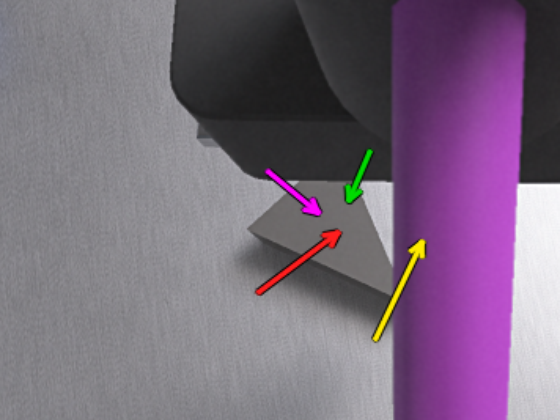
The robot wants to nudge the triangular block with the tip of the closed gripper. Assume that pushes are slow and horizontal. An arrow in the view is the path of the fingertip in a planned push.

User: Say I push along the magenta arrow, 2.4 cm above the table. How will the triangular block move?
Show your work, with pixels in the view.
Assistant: The push goes from (268, 171) to (318, 212).
In the view, it goes mostly right.
The center of mass is at (336, 232). Projected to the push's height, it's at (333, 228).
The push's line passes through the center of mass.
Pushing right, through the center of mass, slides it with almost no turn.
Answer: It slides along with almost no turn.
